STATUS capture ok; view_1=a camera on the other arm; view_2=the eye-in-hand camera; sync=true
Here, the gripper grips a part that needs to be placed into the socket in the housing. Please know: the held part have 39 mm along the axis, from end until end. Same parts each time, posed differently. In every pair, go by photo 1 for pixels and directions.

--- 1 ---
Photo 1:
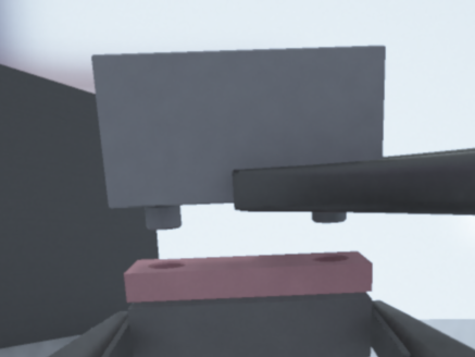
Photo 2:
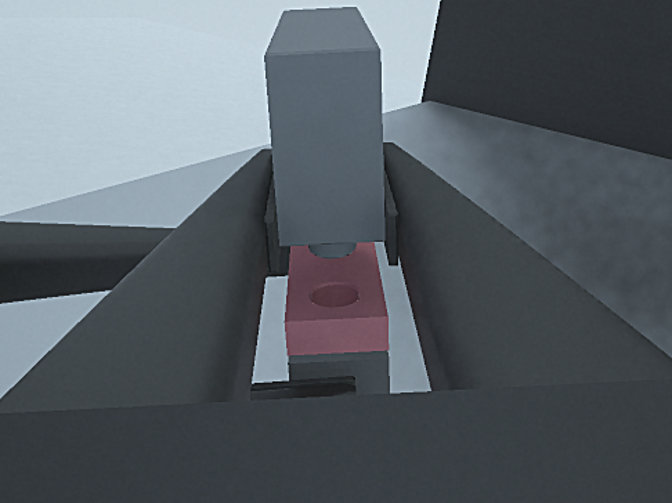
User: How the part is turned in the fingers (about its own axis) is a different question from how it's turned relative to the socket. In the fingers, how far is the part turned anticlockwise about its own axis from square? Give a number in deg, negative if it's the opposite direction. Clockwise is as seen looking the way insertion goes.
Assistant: 0.0
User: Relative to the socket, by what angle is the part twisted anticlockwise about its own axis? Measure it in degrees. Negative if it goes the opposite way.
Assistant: 0.0
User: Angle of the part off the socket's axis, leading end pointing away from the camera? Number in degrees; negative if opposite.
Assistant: 0.0
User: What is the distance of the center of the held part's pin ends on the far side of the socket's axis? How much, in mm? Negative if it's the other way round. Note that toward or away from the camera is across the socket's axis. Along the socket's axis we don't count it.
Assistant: 0.0
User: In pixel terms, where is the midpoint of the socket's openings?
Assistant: (248, 261)

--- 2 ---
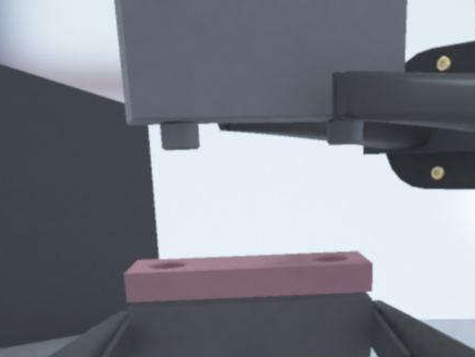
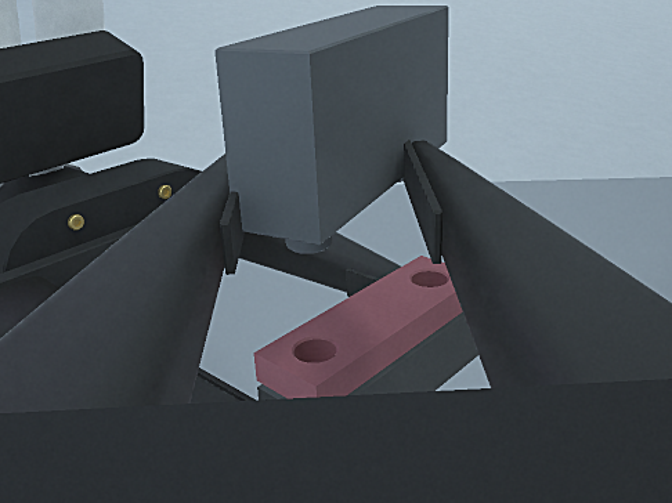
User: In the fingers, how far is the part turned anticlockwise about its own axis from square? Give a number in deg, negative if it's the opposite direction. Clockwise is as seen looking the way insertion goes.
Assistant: -29.1
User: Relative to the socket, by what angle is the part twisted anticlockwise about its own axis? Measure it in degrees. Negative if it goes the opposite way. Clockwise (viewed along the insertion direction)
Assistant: 15.1
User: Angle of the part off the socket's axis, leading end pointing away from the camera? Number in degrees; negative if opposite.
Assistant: 0.0
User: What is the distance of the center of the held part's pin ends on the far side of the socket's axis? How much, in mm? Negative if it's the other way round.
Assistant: 0.1
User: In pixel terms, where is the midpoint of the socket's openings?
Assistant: (248, 261)

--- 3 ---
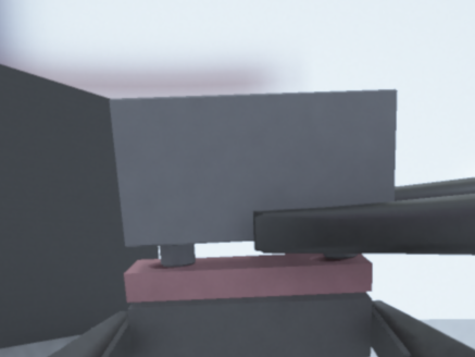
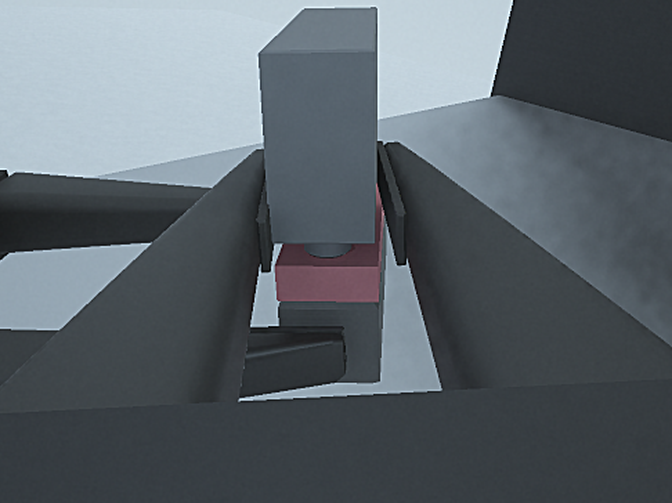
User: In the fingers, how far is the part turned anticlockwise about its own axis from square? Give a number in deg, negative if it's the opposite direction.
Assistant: -5.1
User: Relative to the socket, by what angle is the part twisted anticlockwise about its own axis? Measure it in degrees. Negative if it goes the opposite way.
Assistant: 1.5
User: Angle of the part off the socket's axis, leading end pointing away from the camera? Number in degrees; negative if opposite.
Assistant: -0.9
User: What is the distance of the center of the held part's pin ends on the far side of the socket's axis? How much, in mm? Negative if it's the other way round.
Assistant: -0.8
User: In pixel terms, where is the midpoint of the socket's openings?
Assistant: (248, 261)

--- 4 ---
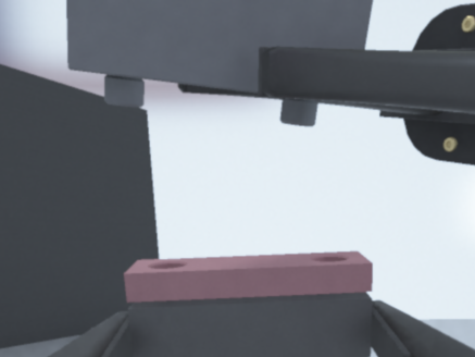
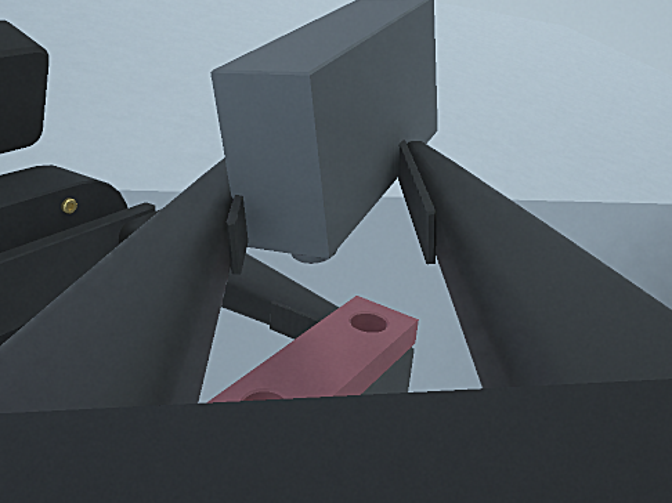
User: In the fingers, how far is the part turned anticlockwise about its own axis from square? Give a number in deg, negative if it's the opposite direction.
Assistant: -25.7
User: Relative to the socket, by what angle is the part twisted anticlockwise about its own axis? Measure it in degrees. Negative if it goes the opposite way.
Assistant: 9.1
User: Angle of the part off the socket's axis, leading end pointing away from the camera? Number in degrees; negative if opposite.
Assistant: 6.5
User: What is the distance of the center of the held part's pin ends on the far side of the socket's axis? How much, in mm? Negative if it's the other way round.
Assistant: 1.1
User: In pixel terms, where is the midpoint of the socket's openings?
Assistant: (248, 261)

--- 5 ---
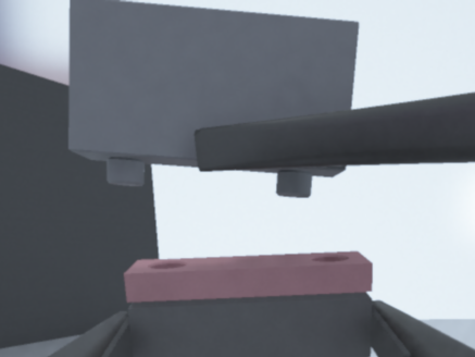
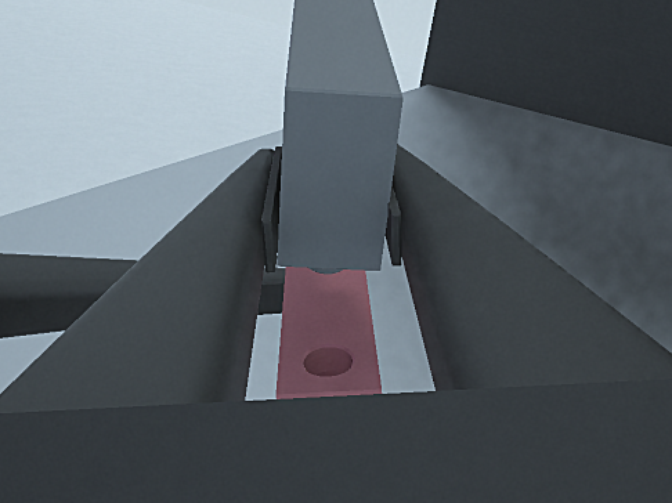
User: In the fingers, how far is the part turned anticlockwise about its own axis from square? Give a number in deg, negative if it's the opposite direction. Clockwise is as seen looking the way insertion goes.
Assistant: -0.4
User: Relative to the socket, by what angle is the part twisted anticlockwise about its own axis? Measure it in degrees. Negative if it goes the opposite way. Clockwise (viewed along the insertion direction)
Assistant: 0.0
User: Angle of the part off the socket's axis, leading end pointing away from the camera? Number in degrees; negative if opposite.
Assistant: -6.6
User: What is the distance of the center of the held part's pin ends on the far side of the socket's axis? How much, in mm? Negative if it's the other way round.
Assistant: 0.9
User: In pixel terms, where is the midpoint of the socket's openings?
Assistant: (248, 261)

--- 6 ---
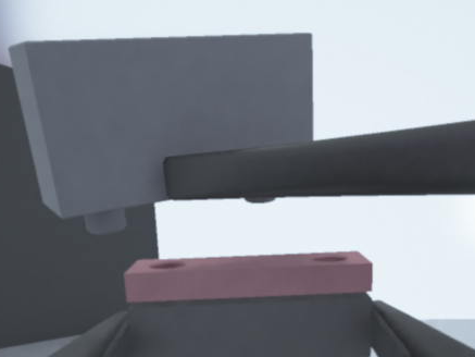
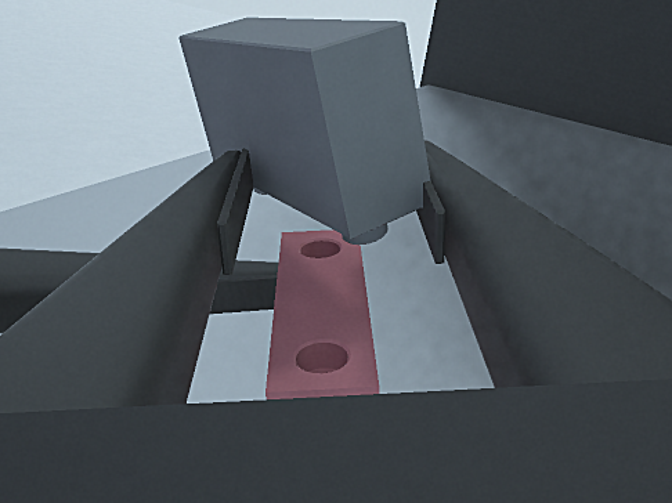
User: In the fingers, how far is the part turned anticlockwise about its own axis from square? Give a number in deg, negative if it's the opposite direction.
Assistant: 29.2
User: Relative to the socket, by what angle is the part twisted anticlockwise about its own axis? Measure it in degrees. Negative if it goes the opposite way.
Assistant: 29.3
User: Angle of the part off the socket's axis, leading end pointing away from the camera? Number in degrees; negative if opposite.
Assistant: 8.7
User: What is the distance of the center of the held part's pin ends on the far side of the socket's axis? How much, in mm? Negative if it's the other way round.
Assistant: -0.1
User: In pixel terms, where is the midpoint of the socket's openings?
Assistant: (248, 261)
